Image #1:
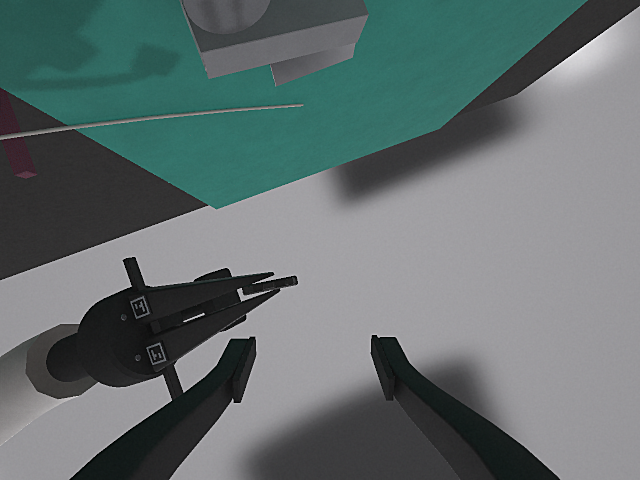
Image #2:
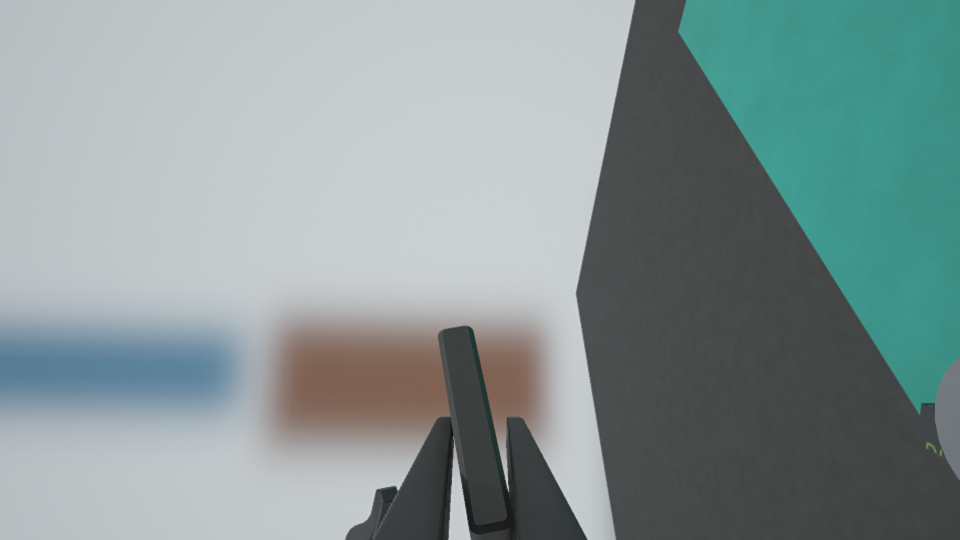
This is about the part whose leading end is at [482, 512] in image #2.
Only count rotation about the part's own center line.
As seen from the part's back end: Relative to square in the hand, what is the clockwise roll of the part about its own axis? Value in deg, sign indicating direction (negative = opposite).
-10

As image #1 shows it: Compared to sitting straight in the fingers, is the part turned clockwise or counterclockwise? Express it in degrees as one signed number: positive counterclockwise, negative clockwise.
-10

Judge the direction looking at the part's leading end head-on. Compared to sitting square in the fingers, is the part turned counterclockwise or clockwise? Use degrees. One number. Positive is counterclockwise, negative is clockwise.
-10

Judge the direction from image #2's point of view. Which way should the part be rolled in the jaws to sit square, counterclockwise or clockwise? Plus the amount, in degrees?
clockwise, 10°
